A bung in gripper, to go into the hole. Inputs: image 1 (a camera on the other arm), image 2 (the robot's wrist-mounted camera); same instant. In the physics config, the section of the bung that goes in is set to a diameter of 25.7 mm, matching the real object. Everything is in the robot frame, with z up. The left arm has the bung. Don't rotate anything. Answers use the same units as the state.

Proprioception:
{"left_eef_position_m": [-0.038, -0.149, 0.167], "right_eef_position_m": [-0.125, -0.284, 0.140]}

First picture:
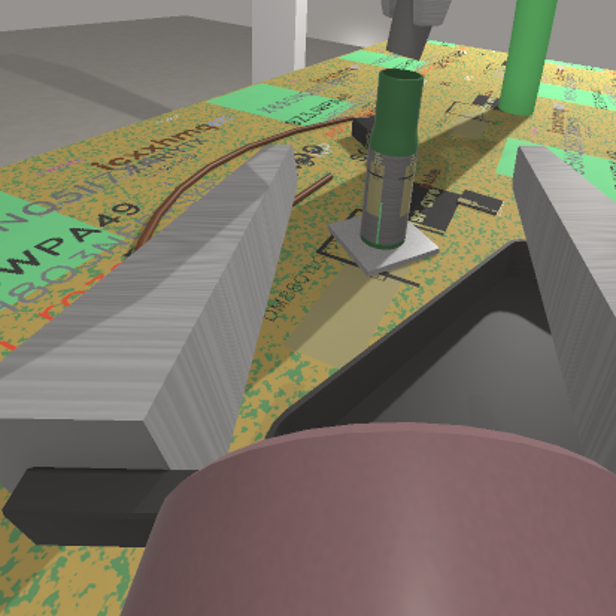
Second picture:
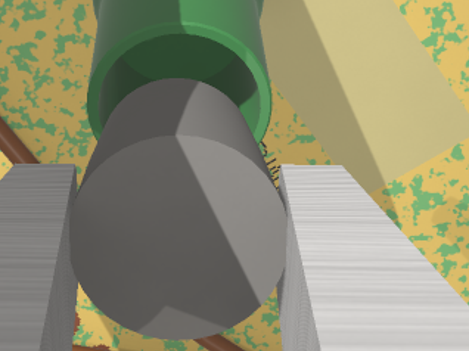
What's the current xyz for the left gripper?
[-0.038, -0.149, 0.167]
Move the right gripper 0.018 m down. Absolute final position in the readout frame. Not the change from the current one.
[-0.125, -0.284, 0.122]
